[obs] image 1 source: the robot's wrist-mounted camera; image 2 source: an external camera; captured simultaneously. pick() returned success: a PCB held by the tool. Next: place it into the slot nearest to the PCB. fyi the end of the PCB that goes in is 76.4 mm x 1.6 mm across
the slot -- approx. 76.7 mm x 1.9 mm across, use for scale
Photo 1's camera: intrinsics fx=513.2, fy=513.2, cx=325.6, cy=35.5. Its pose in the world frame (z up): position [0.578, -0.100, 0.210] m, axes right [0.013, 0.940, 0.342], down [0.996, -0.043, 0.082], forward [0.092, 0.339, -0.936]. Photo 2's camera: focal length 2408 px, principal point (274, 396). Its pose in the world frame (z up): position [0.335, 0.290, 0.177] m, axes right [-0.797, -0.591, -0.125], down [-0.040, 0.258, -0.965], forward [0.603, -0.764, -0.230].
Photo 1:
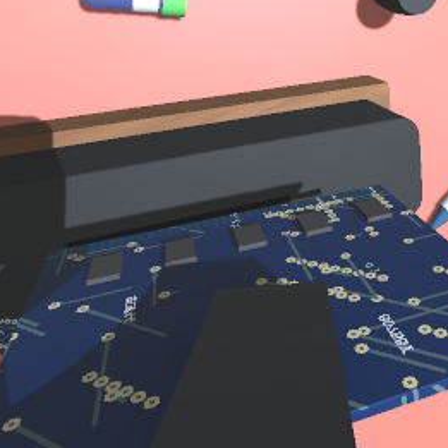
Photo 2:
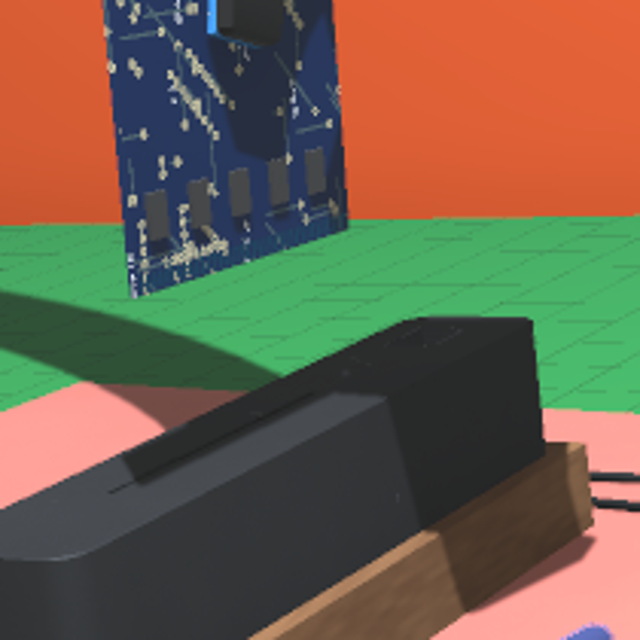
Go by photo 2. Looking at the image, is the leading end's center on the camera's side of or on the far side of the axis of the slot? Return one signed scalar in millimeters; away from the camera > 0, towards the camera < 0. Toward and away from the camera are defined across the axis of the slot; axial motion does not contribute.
-12
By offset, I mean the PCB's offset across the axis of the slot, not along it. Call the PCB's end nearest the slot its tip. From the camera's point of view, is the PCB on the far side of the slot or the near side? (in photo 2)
The near side
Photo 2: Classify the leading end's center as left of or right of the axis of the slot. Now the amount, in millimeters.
11 mm right
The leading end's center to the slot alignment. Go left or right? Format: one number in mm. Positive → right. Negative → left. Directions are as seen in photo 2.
-11
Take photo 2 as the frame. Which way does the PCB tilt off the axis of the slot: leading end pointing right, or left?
Left
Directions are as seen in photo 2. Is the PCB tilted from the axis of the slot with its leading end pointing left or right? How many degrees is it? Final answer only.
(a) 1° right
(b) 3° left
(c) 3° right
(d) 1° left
b
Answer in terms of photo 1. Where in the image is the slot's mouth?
(202, 217)
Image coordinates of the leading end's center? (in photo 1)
(230, 217)
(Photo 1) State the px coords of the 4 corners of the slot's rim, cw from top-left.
(69, 243), (316, 190), (316, 195), (69, 249)
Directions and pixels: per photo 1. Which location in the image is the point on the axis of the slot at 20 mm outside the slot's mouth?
(211, 248)
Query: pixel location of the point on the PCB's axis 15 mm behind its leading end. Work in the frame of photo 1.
(239, 246)
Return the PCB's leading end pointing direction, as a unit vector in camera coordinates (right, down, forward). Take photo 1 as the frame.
[-0.30, -0.06, 0.95]
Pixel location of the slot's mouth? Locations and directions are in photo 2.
(217, 439)
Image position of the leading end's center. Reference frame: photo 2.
(246, 261)
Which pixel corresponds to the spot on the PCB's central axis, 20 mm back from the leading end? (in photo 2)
(238, 162)
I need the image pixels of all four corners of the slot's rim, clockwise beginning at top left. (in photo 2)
(107, 491), (307, 393), (314, 393), (115, 491)
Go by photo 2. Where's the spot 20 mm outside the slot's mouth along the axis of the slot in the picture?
(204, 346)
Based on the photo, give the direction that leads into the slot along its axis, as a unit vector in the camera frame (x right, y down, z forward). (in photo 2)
[0.12, 0.97, 0.23]
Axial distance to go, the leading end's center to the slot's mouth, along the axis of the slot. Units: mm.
39 mm
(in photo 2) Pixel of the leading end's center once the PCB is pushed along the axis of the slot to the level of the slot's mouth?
(270, 447)
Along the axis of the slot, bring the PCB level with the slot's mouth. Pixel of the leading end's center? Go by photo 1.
(209, 165)
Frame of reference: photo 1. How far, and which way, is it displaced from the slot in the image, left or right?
7 mm right
